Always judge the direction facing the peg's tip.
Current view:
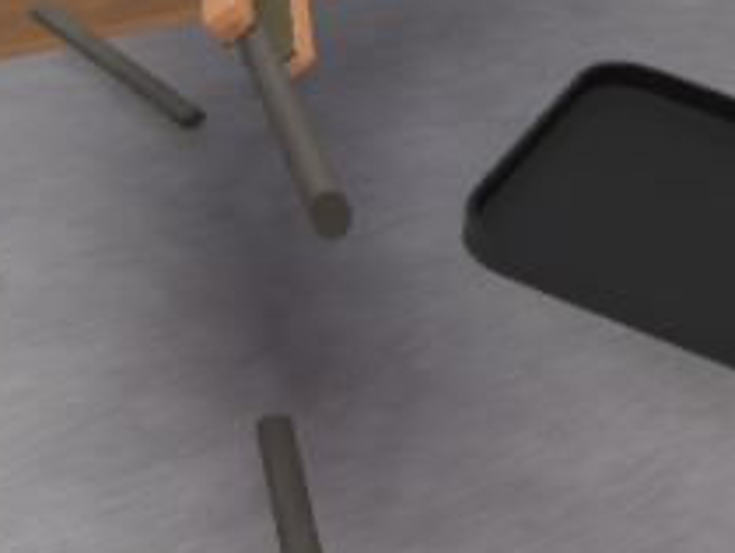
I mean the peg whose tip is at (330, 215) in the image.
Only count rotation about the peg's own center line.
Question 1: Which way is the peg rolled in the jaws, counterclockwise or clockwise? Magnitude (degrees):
31° clockwise
